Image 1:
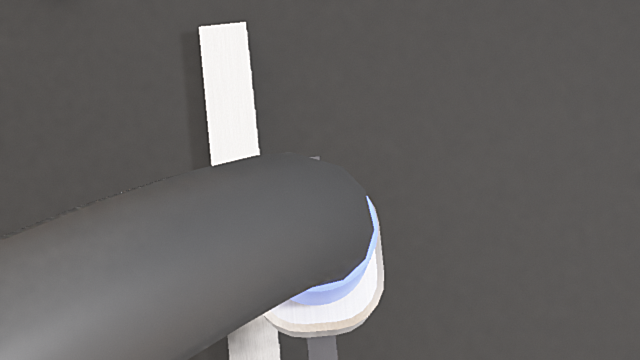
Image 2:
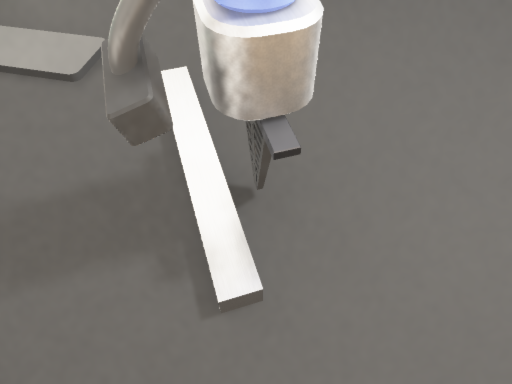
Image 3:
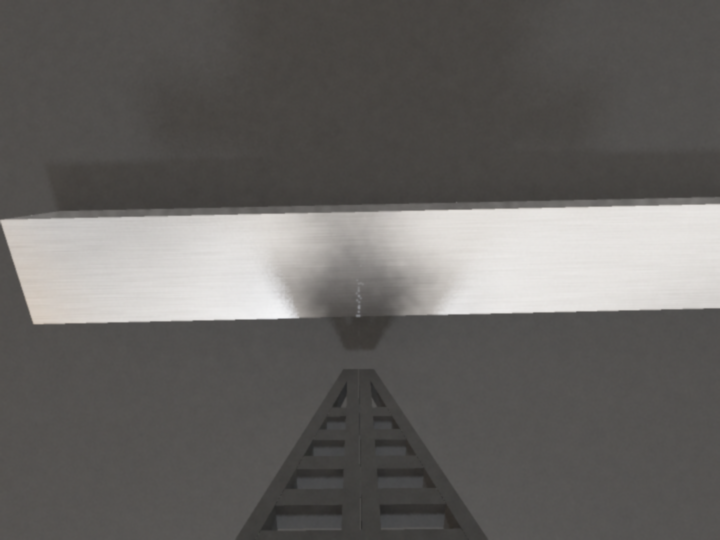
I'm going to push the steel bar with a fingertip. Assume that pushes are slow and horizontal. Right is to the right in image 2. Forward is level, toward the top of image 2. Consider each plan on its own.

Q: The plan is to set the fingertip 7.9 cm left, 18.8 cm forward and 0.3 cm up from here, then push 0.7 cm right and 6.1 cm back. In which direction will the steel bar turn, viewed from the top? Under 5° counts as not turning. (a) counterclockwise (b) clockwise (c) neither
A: c

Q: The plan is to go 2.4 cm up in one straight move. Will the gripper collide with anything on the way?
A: No.
